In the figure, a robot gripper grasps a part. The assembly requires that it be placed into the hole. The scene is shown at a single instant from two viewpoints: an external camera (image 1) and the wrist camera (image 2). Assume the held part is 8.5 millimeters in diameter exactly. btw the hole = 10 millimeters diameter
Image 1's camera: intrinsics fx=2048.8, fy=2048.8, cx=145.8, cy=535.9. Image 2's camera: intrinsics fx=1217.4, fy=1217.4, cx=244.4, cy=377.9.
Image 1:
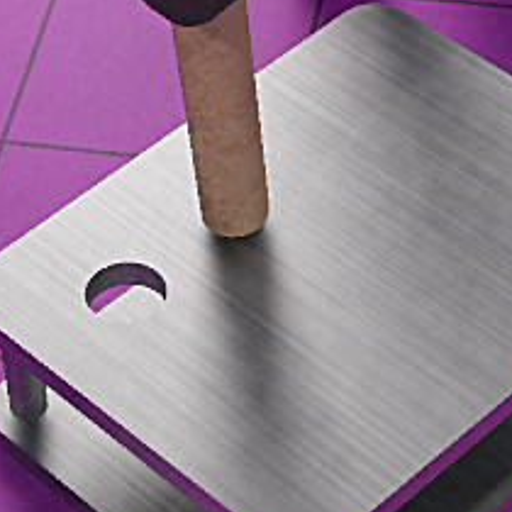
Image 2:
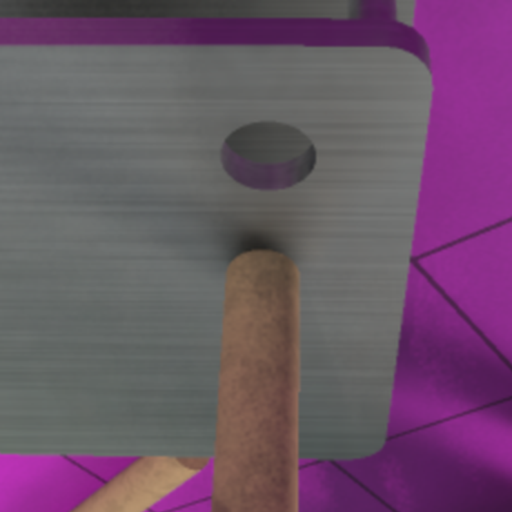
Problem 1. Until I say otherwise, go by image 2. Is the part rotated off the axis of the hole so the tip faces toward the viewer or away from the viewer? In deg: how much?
6° away
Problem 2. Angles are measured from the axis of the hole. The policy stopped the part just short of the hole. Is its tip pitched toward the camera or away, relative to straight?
Its tip is pitched away from the camera.
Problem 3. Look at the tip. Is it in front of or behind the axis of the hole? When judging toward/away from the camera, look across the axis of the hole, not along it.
behind
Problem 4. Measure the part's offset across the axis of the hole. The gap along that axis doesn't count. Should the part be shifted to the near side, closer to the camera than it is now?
Yes
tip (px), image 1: (235, 210)
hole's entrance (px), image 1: (125, 292)
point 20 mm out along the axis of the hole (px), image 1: (115, 169)
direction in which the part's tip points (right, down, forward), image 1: [0.13, 0.53, 0.84]
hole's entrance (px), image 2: (268, 157)
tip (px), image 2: (262, 276)
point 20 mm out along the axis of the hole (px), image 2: (263, 309)
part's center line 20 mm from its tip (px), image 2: (258, 411)
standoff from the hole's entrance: 0.0014 m
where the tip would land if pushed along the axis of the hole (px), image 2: (263, 267)
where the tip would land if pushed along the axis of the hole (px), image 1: (235, 218)
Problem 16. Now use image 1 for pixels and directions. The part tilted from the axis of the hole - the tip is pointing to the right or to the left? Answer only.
right
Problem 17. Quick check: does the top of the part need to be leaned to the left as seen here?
No.
